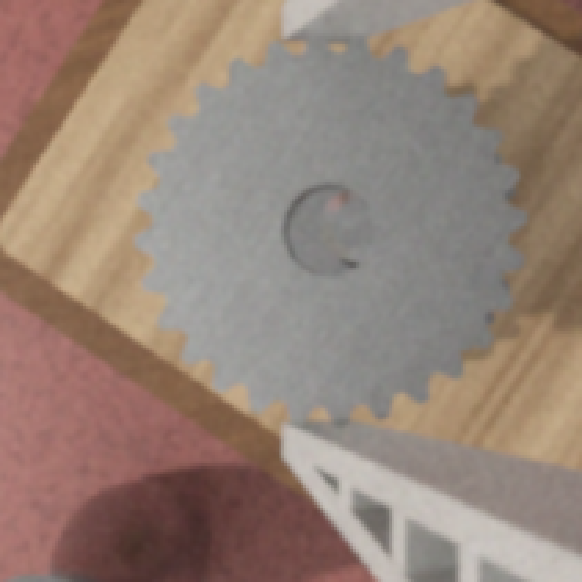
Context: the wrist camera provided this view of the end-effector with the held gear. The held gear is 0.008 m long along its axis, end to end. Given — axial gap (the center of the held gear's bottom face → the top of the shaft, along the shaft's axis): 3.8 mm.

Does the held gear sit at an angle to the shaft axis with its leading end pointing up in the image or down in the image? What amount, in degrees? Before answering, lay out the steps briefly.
Leading end at (332, 232)
10 mm back along its center line: (327, 229)
If it were straight, that would be at (327, 229)
The difference has a component of 0.0 px down in the image
At about 8.32 px/mm, that's 0.0 / 8.32 = 0.0 mm
Its tail end leans asin(0.0 / 10) = 0° that way
=> 0 degrees
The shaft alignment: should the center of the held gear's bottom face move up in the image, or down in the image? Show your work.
Leading end at (332, 232), shaft at (355, 225)
Gap along the axis ≈ 3.8 mm
Pushed straight on, it lands at (334, 233)
Its miss has a component of 8.1 px down in the image
Scale that way ≈ 7.67 px/mm
Offset = 8.1 / 7.67 = 1.1 mm
=> Up
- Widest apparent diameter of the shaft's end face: 47 px
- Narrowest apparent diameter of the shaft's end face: 47 px
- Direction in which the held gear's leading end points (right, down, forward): [0.07, 0.00, 1.00]
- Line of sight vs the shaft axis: 3 degrees
